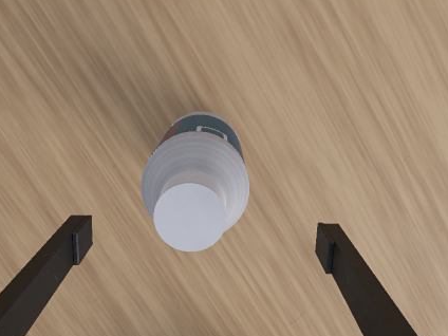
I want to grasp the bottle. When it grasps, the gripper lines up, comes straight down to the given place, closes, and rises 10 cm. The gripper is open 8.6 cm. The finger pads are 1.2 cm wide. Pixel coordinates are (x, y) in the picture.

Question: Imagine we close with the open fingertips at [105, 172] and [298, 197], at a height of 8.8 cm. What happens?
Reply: It's held firmly, and lifts cleanly.
